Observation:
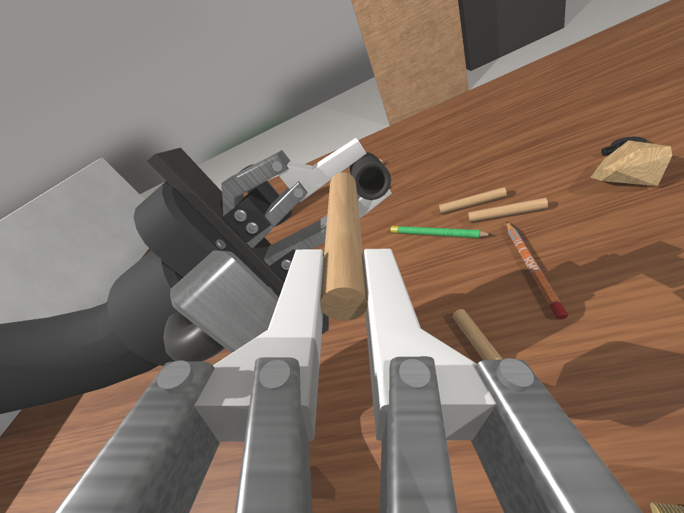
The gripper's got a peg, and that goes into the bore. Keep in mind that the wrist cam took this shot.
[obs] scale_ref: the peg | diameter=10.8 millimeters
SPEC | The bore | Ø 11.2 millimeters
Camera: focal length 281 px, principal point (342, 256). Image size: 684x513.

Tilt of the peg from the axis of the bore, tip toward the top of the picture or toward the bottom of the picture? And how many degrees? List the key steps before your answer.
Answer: Tip at (342, 185)
50 mm back along its center line: (343, 258)
If it were straight, that would be at (349, 233)
The difference has a component of 26.5 px toward the bottom of the picture
At about 3.39 px/mm, that's 26.5 / 3.39 = 7.8 mm
Its tail end leans asin(7.8 / 50) = 9° that way, so its tip points toward the top of the picture
Answer: 9 degrees up

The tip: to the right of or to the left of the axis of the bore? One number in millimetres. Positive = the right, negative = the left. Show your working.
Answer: Tip at (342, 185), bore at (372, 181)
Gap along the axis ≈ 4.1 mm
Pushed straight in, it lands at (342, 182)
Its miss has a component of 29.7 px to the left
Scale that way ≈ 2.33 px/mm
Offset = 29.7 / 2.33 = 12.7 mm
Answer: -12.7

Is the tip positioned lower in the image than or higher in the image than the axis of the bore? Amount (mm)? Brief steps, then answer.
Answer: Tip at (342, 185), bore at (372, 181)
Gap along the axis ≈ 4.1 mm
Pushed straight in, it lands at (342, 182)
Its miss has a component of 0.5 px toward the bottom of the picture
Scale that way ≈ 2.35 px/mm
Offset = 0.5 / 2.35 = 0.2 mm
Answer: 0.2 mm lower
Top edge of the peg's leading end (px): (343, 172)
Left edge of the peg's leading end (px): (330, 184)
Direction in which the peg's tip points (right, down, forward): [0.00, -0.60, 0.80]
